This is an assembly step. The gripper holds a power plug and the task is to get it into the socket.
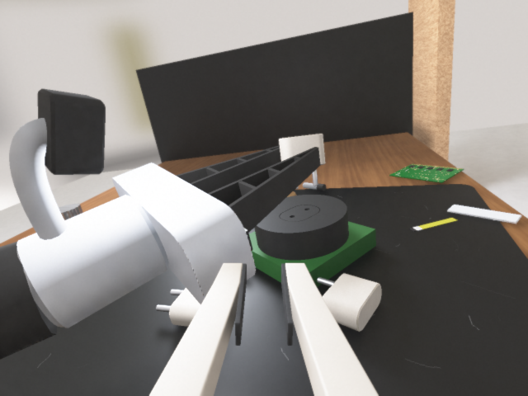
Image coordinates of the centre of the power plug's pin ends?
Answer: (305, 187)

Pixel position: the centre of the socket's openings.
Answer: (299, 212)

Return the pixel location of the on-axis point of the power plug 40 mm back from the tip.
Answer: (301, 142)

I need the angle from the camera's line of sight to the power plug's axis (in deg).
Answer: 81.8 deg

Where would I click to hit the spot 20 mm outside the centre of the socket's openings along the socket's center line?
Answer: (297, 192)

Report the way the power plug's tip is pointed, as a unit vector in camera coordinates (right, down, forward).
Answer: [0.12, 0.98, 0.16]

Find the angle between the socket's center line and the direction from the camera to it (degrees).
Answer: 66.9 deg

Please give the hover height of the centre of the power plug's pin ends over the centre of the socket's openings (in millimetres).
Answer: 22.3 mm

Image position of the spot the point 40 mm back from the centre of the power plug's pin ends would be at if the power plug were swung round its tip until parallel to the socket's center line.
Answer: (300, 143)

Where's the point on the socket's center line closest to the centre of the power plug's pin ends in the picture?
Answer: (296, 190)

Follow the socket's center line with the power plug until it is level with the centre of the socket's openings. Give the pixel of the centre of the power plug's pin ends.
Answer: (308, 209)

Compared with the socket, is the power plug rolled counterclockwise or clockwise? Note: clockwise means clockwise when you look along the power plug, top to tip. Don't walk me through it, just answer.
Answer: Clockwise

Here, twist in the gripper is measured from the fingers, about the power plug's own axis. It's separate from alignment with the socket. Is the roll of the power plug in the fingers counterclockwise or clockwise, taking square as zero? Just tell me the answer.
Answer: Clockwise

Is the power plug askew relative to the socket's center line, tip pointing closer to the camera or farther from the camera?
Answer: Closer

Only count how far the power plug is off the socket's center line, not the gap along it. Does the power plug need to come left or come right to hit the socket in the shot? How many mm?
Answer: Left, 8.5 mm

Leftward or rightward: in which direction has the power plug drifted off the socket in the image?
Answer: Rightward

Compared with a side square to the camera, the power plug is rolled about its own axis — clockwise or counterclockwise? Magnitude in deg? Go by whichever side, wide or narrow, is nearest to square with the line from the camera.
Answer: Counterclockwise, 21.4 deg

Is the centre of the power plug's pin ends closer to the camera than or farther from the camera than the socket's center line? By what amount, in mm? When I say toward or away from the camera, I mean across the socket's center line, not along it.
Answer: Hard to tell from this view: somewhere between 1.0 mm farther and 11.0 mm farther. I'd look again from closer, or from another side.
